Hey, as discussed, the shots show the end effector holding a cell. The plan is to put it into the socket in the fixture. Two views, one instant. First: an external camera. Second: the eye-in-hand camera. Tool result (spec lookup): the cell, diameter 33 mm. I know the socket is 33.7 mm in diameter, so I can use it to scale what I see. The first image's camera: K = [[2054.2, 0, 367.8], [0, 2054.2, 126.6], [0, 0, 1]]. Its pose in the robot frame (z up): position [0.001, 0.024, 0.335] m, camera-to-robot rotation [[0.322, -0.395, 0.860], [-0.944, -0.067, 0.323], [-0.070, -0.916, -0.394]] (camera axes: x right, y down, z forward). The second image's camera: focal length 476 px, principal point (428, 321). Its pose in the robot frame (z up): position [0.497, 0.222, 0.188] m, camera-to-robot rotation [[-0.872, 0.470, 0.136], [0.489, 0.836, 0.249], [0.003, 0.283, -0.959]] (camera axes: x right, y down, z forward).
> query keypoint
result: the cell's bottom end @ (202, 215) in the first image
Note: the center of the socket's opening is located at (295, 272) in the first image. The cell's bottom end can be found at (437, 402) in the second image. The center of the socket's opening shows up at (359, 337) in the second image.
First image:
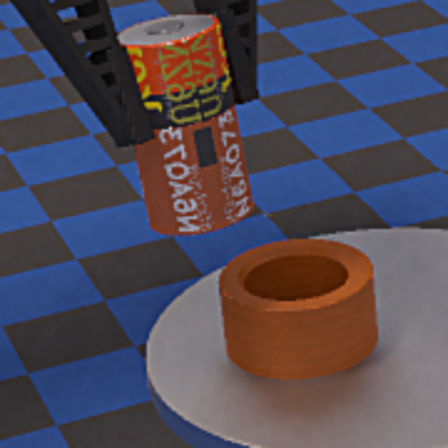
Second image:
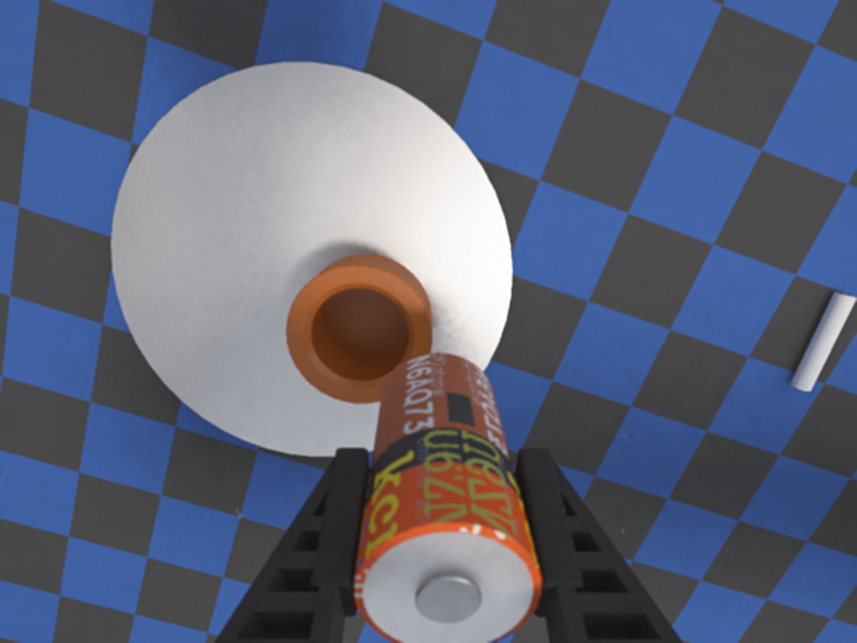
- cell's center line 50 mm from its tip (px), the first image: (172, 63)
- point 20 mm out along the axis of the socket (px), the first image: (290, 216)
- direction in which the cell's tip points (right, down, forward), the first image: [0.16, 0.94, 0.31]
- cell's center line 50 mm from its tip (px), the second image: (445, 543)
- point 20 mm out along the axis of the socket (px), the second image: (350, 358)
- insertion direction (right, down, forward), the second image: [0.00, -0.28, 0.96]
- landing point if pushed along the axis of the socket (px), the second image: (435, 367)
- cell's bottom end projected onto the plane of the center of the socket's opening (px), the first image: (210, 291)

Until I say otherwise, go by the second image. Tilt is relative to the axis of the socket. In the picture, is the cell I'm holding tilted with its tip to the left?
Yes

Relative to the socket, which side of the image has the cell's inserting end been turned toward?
Left

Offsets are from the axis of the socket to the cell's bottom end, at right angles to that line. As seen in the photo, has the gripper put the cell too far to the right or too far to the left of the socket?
It has put it too far to the right.

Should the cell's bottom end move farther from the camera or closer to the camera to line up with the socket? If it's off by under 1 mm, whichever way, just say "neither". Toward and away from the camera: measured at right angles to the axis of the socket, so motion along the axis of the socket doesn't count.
closer

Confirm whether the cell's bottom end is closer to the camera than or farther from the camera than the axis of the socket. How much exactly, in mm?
farther, 6.3 mm

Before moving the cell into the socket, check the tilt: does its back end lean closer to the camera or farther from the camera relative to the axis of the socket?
farther

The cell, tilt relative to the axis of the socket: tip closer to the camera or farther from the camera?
closer
